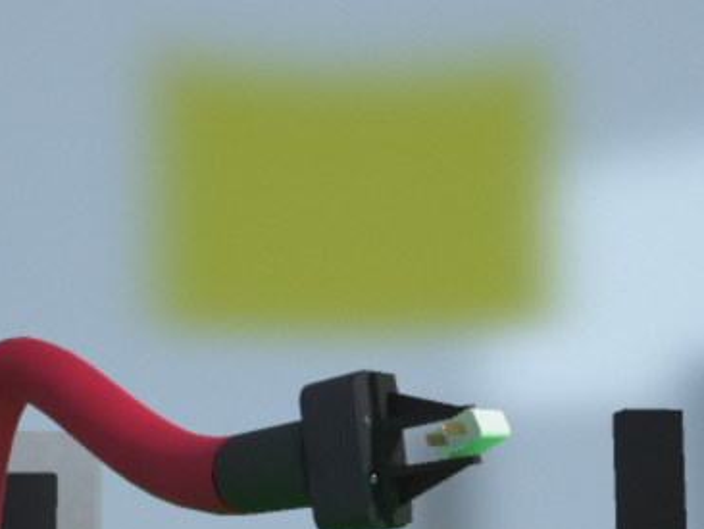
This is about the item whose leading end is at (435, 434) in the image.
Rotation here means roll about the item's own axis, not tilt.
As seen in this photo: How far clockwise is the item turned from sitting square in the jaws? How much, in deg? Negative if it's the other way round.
-19
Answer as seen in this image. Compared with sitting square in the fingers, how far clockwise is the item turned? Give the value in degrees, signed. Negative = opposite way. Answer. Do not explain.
-19
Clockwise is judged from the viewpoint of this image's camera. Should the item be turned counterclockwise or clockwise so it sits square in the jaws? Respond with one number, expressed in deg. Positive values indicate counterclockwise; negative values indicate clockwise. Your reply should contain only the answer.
-19
